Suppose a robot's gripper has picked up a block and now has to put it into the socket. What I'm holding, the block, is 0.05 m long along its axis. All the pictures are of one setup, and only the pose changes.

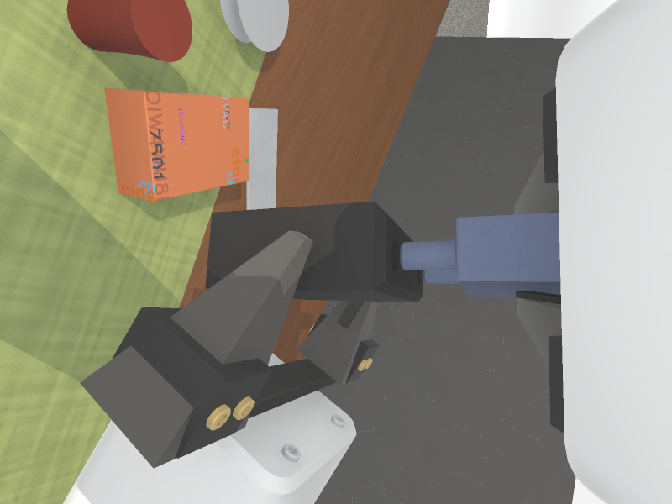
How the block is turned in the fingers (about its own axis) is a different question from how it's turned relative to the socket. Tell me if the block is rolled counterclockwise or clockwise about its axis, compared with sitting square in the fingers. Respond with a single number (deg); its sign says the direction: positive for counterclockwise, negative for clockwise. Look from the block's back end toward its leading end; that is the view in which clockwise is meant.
-8

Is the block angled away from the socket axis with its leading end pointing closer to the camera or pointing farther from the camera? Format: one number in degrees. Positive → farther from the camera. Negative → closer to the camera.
0

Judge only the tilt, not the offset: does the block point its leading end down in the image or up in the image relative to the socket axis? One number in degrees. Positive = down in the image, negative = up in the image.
0
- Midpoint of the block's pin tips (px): (415, 265)
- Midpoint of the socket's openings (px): (409, 266)
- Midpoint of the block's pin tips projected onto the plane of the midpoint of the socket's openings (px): (409, 265)
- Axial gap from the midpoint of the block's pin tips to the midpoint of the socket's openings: 1.8 mm

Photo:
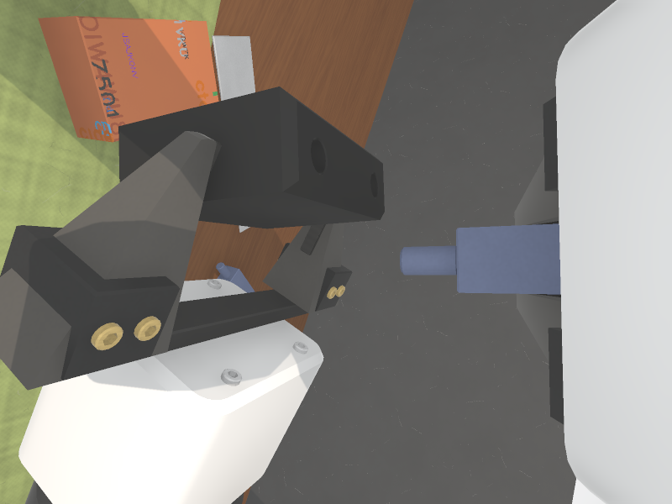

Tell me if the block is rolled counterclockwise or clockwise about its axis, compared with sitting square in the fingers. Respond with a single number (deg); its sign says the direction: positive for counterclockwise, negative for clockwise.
0

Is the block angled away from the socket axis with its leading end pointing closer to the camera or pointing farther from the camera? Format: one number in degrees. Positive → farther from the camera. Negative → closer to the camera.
-3

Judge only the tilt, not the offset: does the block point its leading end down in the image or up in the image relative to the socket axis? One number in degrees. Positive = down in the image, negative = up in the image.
-2
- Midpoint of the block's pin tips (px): (415, 260)
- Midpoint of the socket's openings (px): (351, 173)
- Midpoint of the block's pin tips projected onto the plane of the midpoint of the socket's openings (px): (377, 262)
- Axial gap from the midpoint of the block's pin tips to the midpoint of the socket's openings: 11.4 mm

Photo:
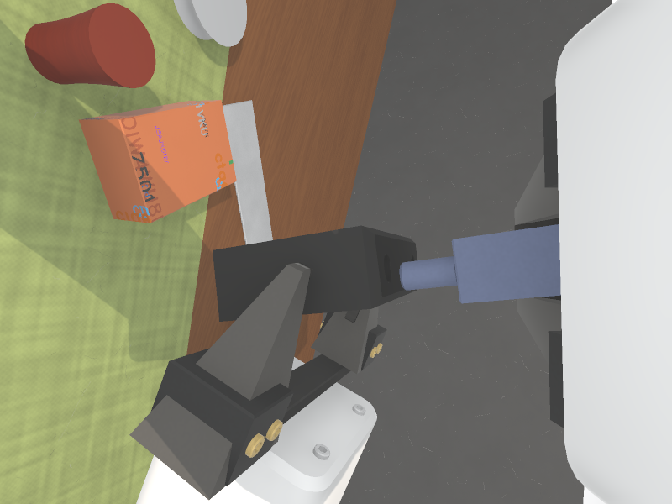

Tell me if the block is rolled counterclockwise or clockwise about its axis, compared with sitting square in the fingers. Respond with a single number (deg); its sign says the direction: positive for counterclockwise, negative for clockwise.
0

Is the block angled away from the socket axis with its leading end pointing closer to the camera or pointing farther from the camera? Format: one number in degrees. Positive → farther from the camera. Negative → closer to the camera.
0

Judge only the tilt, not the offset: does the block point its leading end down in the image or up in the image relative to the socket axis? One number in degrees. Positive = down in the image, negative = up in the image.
0
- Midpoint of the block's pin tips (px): (416, 274)
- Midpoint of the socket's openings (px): (402, 267)
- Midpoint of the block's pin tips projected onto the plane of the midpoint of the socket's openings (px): (399, 275)
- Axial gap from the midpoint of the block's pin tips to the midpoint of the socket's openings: 5.1 mm

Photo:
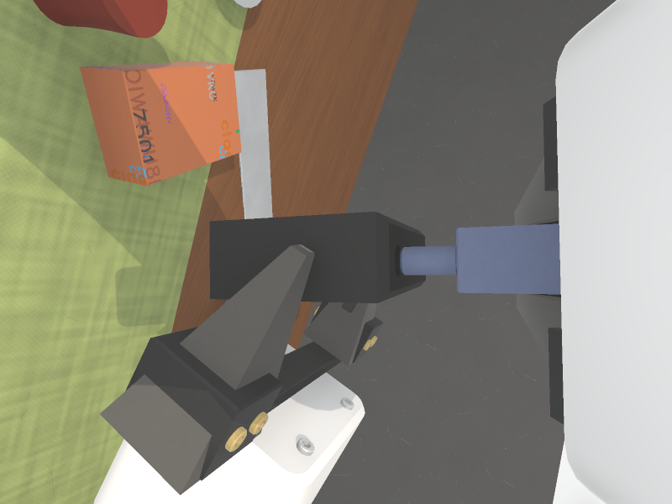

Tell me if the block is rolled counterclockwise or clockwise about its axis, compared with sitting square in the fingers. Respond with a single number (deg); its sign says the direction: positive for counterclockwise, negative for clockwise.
0

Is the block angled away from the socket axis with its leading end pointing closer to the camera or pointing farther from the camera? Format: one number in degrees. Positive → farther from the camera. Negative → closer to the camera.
0

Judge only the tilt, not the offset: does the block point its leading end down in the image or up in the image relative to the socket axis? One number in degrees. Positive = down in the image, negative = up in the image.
0
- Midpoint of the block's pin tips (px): (415, 260)
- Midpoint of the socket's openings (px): (411, 260)
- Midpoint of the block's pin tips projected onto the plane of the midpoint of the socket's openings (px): (411, 260)
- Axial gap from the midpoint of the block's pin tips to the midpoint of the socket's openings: 1.0 mm

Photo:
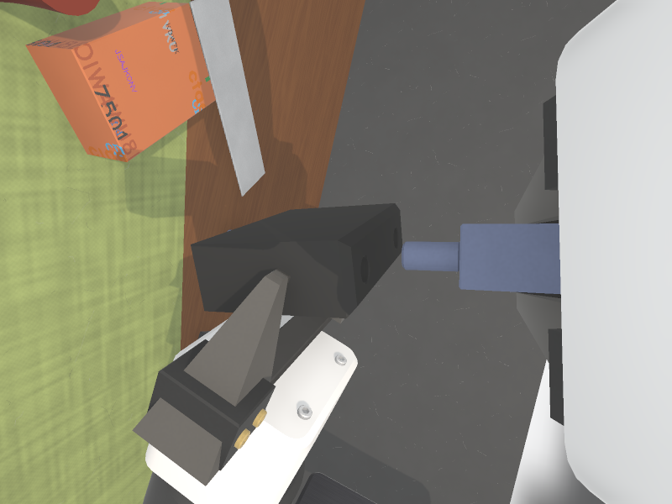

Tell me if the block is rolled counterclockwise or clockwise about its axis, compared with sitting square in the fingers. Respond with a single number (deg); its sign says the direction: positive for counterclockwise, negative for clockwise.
0

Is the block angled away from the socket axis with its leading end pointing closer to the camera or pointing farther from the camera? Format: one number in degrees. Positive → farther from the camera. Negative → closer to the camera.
-3

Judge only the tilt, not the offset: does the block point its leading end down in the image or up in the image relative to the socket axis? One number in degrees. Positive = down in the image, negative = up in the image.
-2
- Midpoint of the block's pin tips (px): (414, 256)
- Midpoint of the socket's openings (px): (383, 251)
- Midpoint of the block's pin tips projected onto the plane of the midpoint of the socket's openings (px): (377, 256)
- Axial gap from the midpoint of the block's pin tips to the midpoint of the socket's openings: 11.2 mm

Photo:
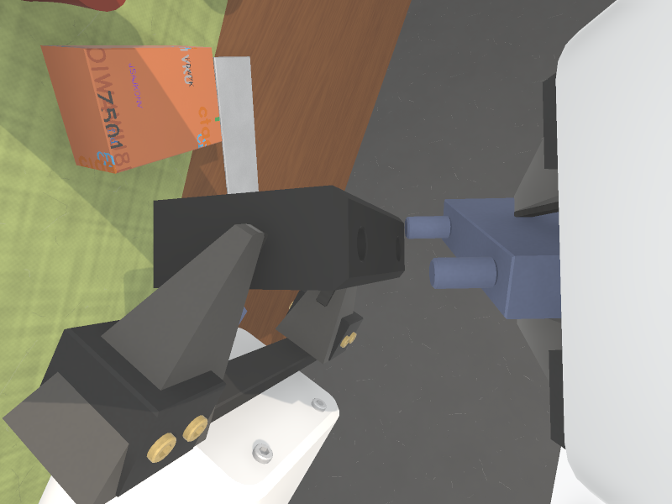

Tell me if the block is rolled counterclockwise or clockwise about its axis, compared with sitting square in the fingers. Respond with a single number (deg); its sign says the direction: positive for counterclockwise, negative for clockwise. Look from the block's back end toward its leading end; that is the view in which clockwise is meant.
21

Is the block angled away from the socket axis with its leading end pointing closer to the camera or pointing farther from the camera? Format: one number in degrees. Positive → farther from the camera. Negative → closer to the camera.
-20

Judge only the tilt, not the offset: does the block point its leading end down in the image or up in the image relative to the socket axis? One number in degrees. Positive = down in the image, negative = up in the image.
0
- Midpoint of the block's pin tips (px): (416, 246)
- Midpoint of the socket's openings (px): (383, 246)
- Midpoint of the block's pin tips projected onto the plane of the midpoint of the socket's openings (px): (387, 247)
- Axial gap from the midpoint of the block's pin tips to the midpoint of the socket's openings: 8.0 mm

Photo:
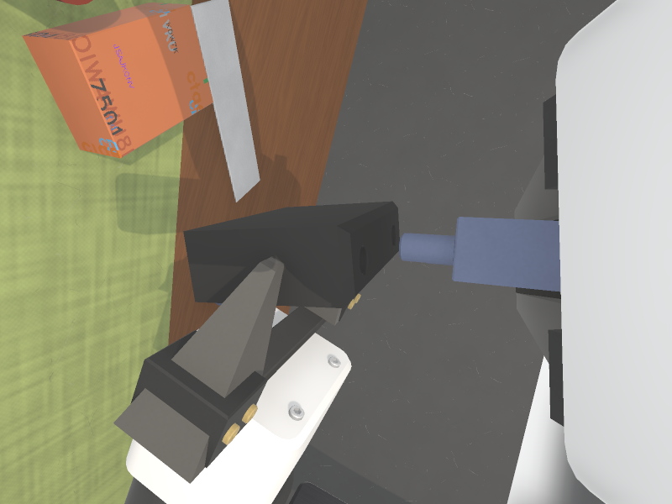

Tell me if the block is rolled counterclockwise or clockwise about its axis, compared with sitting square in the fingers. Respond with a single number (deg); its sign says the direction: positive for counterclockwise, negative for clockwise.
-1

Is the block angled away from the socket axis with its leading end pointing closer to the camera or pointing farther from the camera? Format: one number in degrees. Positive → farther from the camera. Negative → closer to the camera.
1

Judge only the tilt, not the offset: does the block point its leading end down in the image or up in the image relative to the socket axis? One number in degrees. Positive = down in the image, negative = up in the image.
-5
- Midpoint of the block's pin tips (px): (415, 250)
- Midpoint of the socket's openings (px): (381, 246)
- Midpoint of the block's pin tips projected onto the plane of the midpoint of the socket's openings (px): (379, 250)
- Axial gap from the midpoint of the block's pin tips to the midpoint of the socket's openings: 11.0 mm

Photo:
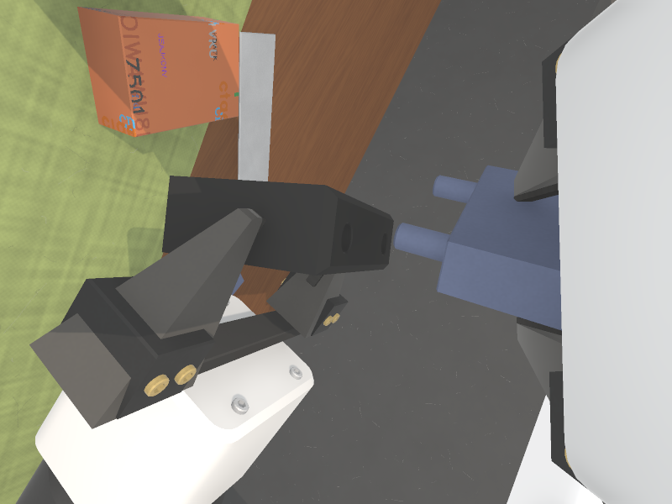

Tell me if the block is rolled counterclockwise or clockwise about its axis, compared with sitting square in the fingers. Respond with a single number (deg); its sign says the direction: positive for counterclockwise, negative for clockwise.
30

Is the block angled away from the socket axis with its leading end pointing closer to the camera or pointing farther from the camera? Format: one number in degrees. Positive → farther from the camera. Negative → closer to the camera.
1

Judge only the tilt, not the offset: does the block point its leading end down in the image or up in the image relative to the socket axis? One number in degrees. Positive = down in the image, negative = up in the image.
-9
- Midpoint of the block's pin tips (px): (418, 207)
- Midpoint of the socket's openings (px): (368, 241)
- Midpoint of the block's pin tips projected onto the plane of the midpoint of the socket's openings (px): (377, 203)
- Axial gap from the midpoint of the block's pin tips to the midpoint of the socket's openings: 12.6 mm
